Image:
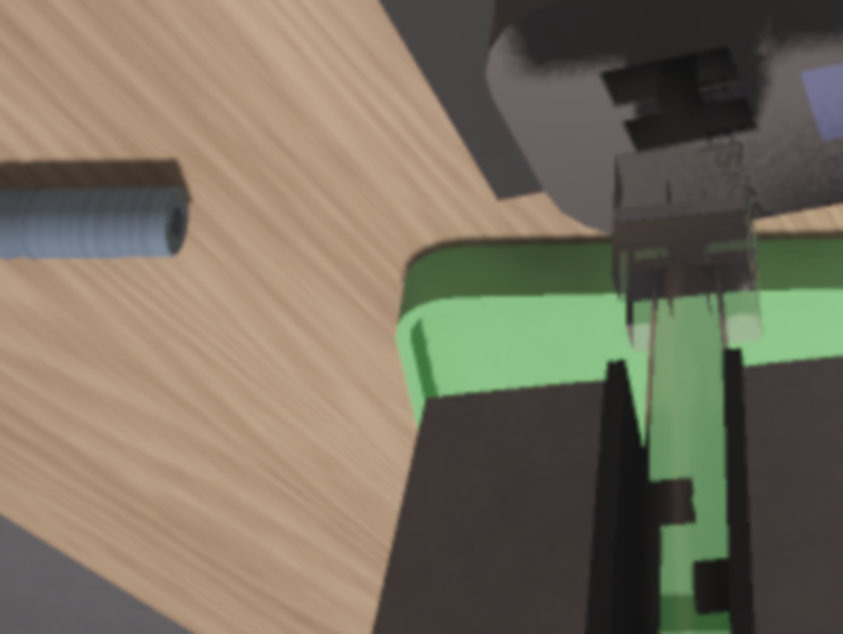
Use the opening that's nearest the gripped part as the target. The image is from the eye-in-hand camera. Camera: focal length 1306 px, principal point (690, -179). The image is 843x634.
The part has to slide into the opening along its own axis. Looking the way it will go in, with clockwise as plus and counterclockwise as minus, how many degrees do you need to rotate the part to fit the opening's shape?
-8°
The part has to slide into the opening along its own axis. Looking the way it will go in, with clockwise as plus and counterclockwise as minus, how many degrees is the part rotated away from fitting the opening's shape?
+8°
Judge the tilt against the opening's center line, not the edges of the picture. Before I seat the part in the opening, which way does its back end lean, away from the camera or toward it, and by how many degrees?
Toward the camera, by 2 degrees.
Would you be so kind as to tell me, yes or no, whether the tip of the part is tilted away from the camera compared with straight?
Yes
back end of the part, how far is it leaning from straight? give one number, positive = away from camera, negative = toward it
-2°
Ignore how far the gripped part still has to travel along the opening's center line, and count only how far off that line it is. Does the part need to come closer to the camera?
Yes.
